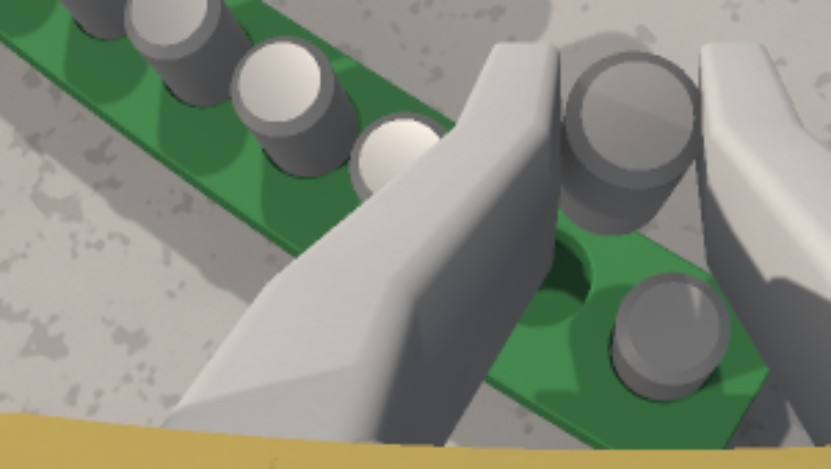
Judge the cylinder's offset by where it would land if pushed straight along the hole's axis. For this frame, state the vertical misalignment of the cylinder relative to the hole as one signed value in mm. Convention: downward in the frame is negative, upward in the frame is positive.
+9.3 mm
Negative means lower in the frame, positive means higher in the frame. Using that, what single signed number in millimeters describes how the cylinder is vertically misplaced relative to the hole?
+9.3 mm
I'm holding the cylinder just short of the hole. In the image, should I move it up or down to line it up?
down
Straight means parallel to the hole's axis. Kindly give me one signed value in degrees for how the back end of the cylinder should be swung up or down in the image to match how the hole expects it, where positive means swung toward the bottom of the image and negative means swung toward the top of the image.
-4°
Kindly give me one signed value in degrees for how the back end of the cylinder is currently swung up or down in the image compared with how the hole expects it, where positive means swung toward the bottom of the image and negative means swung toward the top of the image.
+4°
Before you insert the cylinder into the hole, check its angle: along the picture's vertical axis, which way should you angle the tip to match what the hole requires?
Down
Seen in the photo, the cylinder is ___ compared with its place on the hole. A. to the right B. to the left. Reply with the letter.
A
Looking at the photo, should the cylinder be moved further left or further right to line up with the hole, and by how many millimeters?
Further left, 11.7 mm
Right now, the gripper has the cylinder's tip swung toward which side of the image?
Left
